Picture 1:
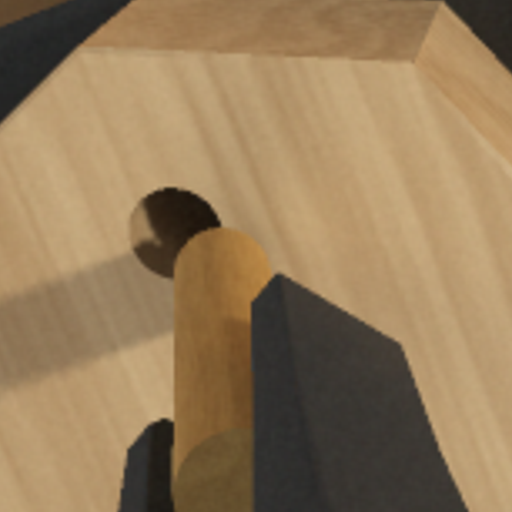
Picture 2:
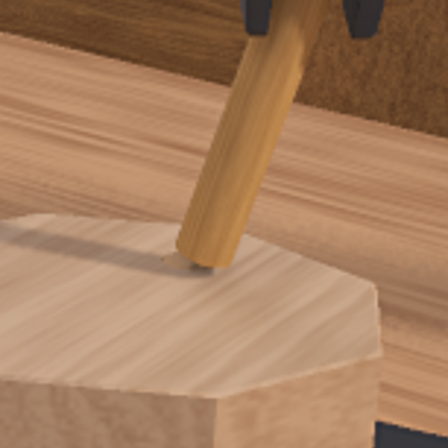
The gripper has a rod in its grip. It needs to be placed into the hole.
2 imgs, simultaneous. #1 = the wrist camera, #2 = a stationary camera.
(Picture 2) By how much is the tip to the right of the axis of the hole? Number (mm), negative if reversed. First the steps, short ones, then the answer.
Tip at (203, 253), hole at (191, 260)
Gap along the axis ≈ 3.1 mm
Pushed straight in, it lands at (201, 272)
Its miss has a component of 11.4 px right
Scale that way ≈ 6.38 px/mm
Offset = 11.4 / 6.38 = 1.8 mm
Final answer: 1.8
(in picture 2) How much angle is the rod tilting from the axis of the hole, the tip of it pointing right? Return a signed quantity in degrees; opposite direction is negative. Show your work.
Tip at (203, 253)
30 mm back along its center line: (267, 79)
If it were straight, that would be at (218, 65)
The difference has a component of 49.9 px right
At about 6.64 px/mm, that's 49.9 / 6.64 = 7.5 mm
Its back end leans asin(7.5 / 30) = 14° that way, so its tip points left
Final answer: -14
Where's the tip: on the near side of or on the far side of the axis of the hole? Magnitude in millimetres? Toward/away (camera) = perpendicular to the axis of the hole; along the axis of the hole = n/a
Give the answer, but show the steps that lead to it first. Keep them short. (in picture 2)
Picture 2: tip at (203, 253), hole at (191, 260)
Picture 1: tip at (222, 274), hole at (175, 234)
Let g be the gap along the axis, d the offset away from picture 2's camera, and s the offset to the right in picture 2
s ≈ 1.8 mm
In picture 2 it looks 1.3 mm out along the axis: 0.95 g + 0.3 d = 1.3
In picture 1 it looks 5.9 mm across the axis (right is positive): -0.98 d + 0.18 s = 5.9
Solving: g = 3.2 mm, d = -5.7 mm
Final answer: 5.7 mm to the near side
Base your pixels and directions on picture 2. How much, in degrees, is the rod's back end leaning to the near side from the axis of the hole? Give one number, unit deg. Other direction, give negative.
5
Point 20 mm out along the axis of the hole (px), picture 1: (122, 309)
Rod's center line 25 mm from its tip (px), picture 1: (229, 347)
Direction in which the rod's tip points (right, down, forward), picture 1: [0.02, -0.18, 0.98]
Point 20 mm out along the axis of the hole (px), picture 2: (200, 138)
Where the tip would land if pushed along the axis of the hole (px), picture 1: (228, 263)
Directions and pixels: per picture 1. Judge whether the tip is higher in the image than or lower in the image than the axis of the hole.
Lower
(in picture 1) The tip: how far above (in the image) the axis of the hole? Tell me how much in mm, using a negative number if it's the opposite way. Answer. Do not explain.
-2.6
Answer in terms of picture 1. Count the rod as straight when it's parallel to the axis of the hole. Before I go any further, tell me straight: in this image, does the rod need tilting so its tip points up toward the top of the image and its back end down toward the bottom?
Yes
